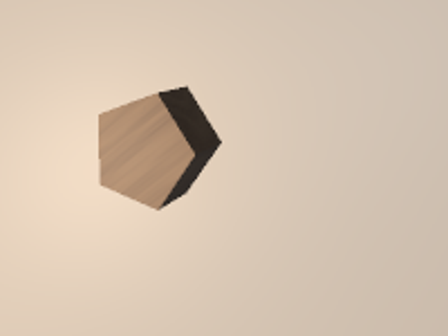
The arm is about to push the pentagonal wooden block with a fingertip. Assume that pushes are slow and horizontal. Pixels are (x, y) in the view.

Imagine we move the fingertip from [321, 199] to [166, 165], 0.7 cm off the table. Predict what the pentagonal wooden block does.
It slides, and turns clockwise by about 35° (seen from above).
